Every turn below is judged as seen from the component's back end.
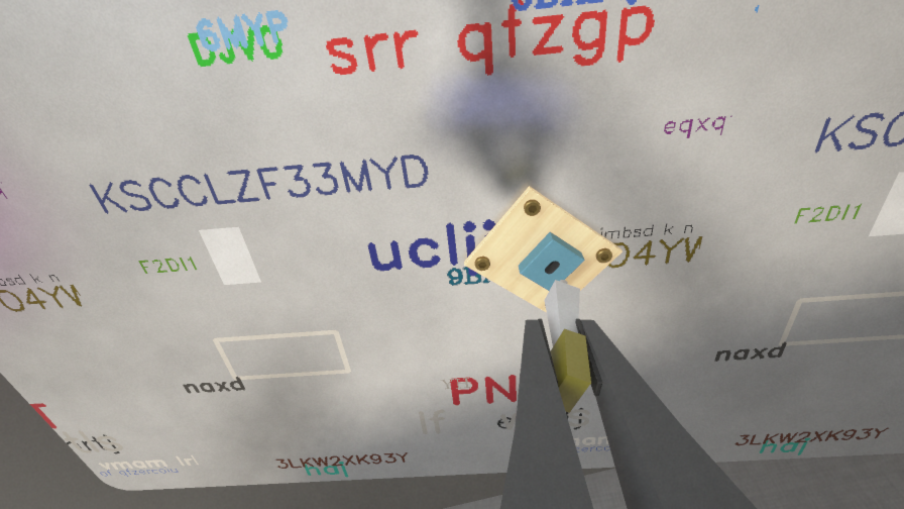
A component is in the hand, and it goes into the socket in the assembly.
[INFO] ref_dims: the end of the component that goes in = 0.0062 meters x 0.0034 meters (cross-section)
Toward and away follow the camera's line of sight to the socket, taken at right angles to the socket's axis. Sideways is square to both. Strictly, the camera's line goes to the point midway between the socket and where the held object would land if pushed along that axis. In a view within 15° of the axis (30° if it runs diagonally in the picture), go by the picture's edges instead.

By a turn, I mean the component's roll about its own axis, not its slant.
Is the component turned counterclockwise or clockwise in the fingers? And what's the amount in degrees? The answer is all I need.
17 degrees clockwise
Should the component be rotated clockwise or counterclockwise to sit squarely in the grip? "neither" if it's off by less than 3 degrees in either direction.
counterclockwise
